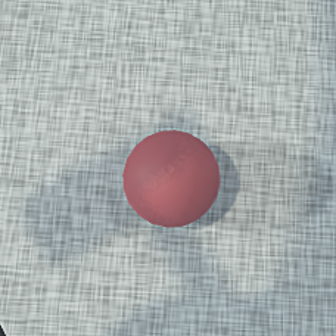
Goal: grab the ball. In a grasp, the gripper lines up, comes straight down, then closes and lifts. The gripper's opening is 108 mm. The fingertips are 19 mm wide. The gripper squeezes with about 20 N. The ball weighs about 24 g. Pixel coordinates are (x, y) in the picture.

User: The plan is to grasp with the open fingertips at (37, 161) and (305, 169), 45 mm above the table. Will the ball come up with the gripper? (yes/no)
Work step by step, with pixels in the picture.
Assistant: Way in: clear.
Between the pads: nothing. They close 2 mm short of it.
Answer: no
